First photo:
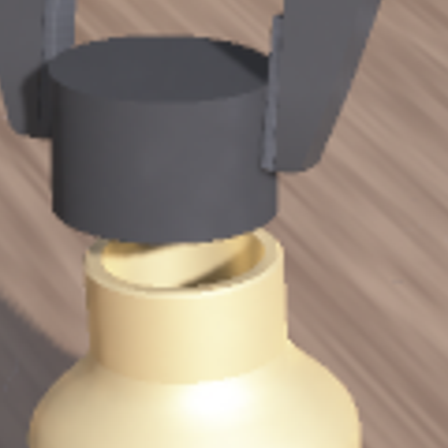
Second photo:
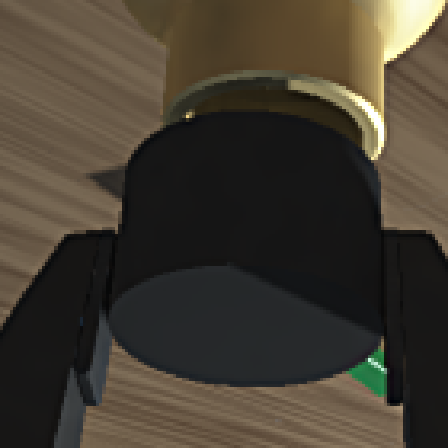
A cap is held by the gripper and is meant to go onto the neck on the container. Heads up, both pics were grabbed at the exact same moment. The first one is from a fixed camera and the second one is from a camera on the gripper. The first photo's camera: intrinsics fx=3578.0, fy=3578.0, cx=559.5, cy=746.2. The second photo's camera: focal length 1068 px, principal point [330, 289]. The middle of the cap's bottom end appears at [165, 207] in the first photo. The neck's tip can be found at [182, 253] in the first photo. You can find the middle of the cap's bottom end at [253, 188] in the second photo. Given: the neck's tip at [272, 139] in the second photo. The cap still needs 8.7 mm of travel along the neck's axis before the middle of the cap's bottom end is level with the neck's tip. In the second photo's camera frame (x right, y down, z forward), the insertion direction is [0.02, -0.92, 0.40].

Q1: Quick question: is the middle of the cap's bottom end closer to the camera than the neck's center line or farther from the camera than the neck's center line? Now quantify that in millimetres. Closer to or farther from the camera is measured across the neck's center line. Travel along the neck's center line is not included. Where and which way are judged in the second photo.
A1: Farther, 0.6 mm
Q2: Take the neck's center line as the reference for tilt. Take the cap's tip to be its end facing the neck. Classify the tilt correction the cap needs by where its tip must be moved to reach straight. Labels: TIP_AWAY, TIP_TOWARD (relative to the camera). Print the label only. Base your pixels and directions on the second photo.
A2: TIP_TOWARD
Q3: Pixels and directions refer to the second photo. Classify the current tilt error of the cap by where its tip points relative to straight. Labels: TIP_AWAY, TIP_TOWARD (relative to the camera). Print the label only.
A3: TIP_AWAY
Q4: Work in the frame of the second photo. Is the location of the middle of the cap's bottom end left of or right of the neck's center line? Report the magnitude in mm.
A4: Left, 2.6 mm
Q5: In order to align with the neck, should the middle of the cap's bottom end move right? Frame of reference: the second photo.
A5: Yes
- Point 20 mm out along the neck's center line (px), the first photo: [176, 148]
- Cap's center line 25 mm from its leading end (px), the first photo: [163, 70]
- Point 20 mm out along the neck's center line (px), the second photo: [267, 252]
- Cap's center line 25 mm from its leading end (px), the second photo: [247, 330]
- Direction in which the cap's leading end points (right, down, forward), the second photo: [0.00, -0.88, 0.48]
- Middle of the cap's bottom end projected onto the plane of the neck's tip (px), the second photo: [256, 140]
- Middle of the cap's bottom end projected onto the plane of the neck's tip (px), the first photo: [168, 252]
